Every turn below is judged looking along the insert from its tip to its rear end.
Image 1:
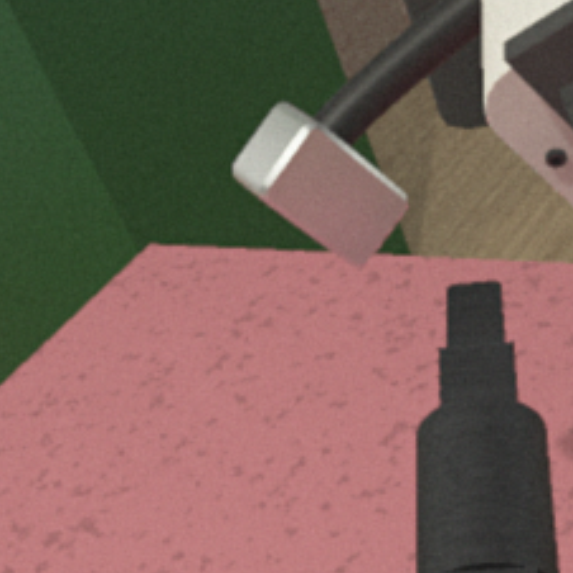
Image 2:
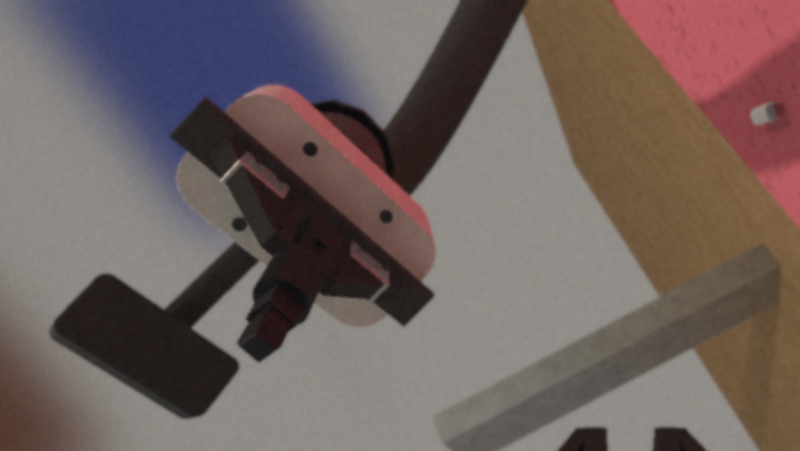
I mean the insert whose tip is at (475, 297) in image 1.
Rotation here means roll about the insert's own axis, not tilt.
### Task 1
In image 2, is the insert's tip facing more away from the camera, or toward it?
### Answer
toward
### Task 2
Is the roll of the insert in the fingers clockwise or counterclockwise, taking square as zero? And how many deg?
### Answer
clockwise, 7°
